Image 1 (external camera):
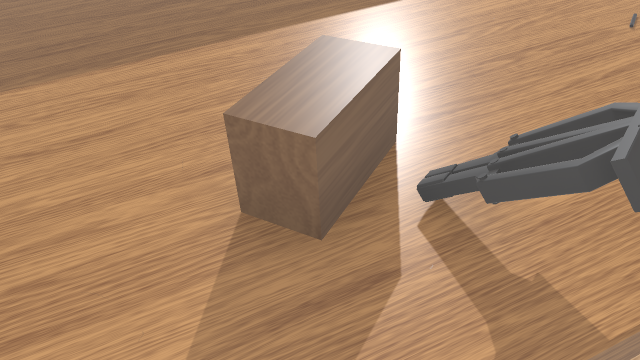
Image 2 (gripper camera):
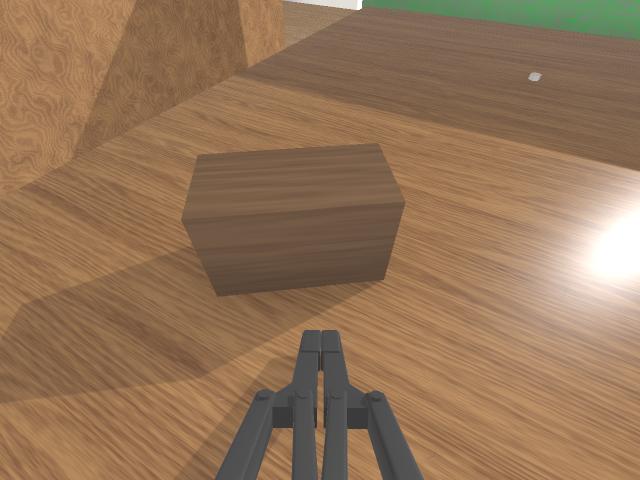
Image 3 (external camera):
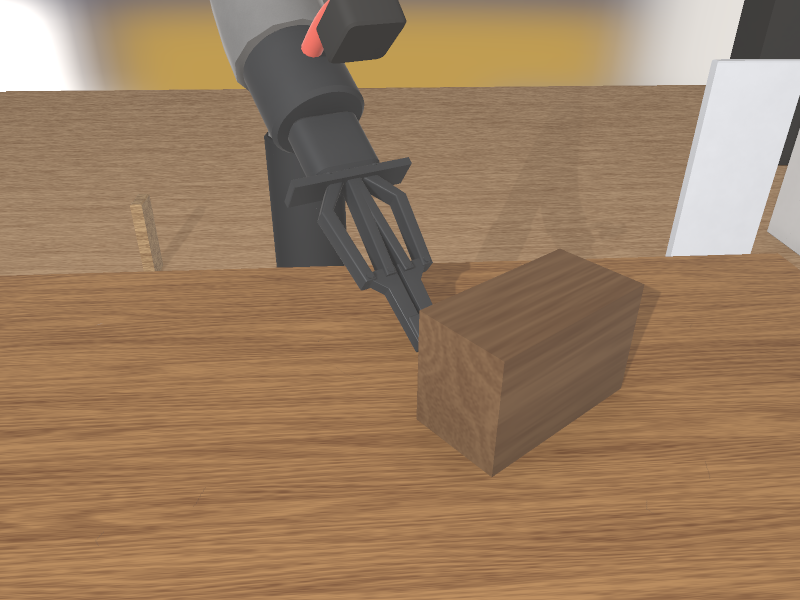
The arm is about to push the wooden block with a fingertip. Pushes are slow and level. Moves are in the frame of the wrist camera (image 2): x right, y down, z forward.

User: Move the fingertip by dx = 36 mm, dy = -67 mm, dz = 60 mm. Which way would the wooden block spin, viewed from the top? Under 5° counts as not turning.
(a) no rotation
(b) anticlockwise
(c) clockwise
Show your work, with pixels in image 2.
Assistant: The push goes from (321, 339) to (369, 224).
In image 2, it goes mostly up.
The center of mass is at (296, 221). Projected to the push's height, it's at (298, 248).
The push's line passes right of the center of mass.
Pushing up, right of the center of mass, turns it counterclockwise.
Answer: b

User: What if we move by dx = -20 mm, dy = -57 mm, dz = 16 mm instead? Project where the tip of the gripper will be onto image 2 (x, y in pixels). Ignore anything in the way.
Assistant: (288, 236)
